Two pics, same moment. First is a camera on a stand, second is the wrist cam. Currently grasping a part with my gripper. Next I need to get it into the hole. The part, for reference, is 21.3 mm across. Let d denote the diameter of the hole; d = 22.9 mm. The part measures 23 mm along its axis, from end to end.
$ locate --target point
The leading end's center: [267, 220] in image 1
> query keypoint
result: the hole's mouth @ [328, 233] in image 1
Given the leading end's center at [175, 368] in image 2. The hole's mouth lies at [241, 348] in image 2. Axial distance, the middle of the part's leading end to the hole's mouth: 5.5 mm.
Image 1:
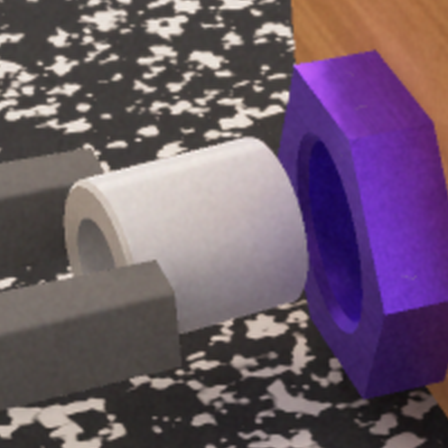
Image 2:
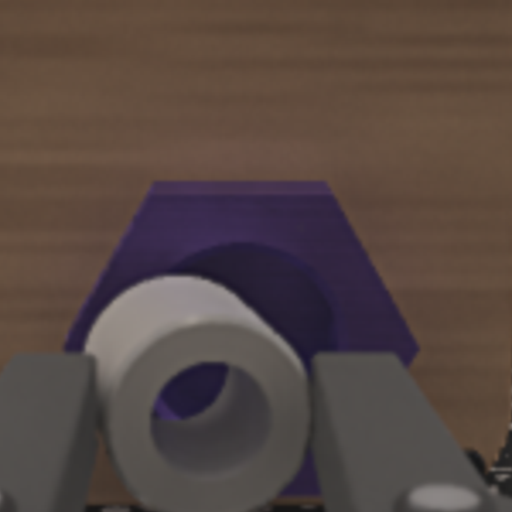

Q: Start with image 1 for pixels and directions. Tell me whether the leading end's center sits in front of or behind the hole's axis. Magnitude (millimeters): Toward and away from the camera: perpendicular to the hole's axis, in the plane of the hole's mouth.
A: behind, 7 mm
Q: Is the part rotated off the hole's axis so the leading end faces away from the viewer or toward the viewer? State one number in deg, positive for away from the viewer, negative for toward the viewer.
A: 9.4
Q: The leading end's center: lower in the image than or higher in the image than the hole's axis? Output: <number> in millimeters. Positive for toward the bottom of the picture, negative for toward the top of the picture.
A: -3
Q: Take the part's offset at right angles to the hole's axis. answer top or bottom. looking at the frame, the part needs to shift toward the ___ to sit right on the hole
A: bottom
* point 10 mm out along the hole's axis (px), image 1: [251, 249]
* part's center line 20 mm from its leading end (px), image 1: [121, 260]
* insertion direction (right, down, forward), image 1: [0.93, -0.21, 0.30]
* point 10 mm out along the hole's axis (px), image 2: [243, 371]
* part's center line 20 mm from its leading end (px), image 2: [205, 413]
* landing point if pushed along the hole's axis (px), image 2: [176, 356]
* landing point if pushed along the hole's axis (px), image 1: [310, 211]
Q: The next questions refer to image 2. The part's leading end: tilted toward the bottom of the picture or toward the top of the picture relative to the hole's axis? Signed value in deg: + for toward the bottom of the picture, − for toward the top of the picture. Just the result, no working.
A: 1.9
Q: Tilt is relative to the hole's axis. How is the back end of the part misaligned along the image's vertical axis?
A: Tilted up
